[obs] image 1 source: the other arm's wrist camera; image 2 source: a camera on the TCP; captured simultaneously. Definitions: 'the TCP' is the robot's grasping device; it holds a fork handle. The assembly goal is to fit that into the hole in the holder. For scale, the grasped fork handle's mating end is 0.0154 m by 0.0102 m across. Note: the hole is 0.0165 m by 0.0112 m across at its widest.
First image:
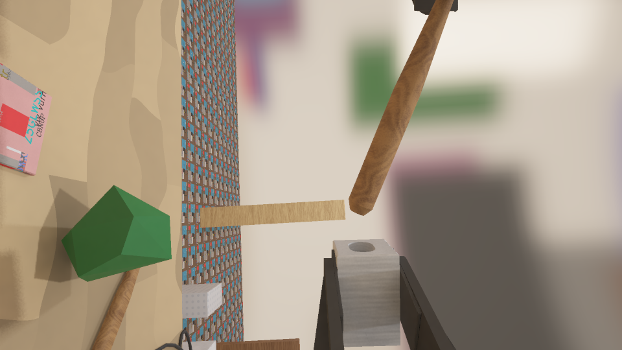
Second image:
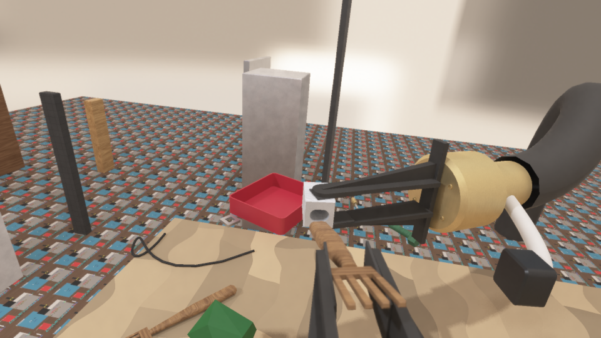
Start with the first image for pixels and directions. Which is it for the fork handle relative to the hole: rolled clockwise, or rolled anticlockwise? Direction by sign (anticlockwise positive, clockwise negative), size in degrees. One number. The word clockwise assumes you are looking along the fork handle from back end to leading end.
4
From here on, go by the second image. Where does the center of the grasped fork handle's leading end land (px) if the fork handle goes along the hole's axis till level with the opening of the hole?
x=316, y=217
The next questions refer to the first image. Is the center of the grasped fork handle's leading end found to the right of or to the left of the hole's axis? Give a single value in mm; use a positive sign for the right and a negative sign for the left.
-1.8
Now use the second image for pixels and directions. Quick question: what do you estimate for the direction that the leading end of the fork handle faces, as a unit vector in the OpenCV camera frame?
[-0.06, 0.03, 1.00]
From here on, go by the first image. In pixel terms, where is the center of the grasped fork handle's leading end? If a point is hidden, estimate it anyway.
x=356, y=212
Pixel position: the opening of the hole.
x=361, y=246
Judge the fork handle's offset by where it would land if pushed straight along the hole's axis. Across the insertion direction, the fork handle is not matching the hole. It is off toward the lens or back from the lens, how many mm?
Back from the lens, 1.7 mm.
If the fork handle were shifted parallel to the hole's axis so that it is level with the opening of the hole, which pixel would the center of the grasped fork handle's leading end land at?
x=357, y=245
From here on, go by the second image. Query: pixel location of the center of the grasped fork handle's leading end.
x=318, y=226
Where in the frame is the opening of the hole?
x=319, y=215
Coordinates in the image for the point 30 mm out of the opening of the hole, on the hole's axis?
x=322, y=235
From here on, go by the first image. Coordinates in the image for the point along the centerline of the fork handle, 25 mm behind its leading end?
x=378, y=160
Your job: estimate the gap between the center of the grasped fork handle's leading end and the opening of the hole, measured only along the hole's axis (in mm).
15.2
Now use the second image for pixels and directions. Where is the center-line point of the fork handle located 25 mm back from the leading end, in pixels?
x=322, y=232
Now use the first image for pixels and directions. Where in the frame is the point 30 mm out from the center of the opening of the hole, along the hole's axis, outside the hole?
x=360, y=179
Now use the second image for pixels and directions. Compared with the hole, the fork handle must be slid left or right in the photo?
Right
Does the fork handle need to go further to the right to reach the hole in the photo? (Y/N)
Y
